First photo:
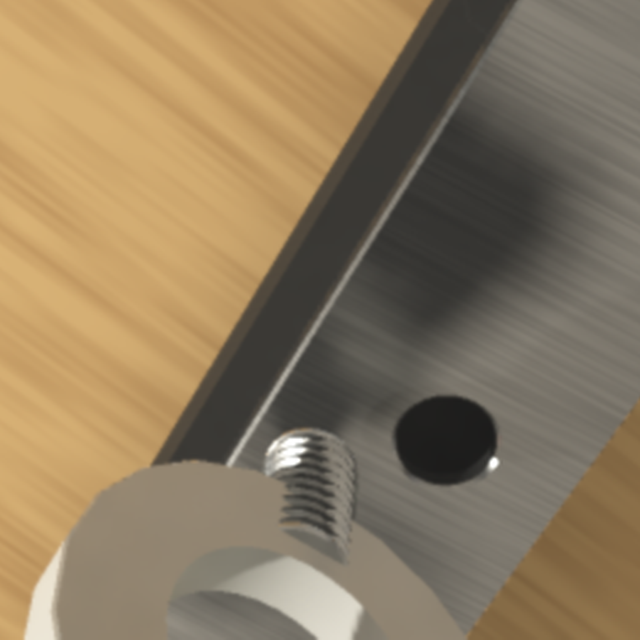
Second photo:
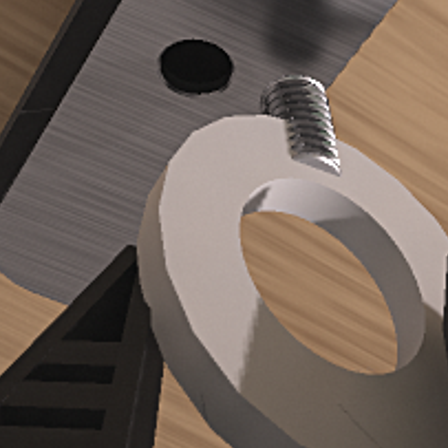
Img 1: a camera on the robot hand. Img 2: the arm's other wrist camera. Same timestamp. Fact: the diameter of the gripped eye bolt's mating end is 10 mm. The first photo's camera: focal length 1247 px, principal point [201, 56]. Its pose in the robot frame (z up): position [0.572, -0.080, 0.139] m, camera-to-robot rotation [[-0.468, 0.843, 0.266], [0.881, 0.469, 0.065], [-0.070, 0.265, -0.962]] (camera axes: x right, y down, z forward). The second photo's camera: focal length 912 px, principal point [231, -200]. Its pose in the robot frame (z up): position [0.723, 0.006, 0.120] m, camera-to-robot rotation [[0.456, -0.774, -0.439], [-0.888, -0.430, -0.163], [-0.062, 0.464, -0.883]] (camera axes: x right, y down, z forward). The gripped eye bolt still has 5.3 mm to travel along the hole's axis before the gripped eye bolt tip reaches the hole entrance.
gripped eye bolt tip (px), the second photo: [293, 99]
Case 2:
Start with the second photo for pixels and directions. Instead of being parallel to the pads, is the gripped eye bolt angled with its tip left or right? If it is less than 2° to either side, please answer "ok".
left
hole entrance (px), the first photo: [446, 443]
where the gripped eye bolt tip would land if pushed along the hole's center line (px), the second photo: [293, 72]
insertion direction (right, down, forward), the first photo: [0.07, -0.26, 0.96]
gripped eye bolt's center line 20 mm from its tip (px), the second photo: [310, 214]
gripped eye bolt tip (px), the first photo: [311, 466]
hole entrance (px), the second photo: [195, 69]
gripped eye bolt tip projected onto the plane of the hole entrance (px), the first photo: [310, 437]
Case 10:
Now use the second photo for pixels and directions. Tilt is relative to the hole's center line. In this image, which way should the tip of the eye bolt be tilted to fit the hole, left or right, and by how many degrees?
Right, 6 degrees
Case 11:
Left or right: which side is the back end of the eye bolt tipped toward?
Right
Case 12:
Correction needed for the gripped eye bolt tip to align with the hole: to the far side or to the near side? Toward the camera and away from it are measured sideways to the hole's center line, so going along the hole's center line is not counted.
far side
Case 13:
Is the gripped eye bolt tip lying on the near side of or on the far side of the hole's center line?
near side
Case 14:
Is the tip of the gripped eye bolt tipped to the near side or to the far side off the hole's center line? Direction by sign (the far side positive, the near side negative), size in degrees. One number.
4
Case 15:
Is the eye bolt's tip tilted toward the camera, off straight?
No.
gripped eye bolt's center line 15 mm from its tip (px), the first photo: [297, 567]
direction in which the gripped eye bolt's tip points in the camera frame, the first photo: [0.17, -0.32, 0.93]
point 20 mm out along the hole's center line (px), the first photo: [472, 565]
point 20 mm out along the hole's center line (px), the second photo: [180, 181]
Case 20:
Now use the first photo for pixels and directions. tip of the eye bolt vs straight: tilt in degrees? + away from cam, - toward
-3°
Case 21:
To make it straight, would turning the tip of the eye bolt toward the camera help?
No
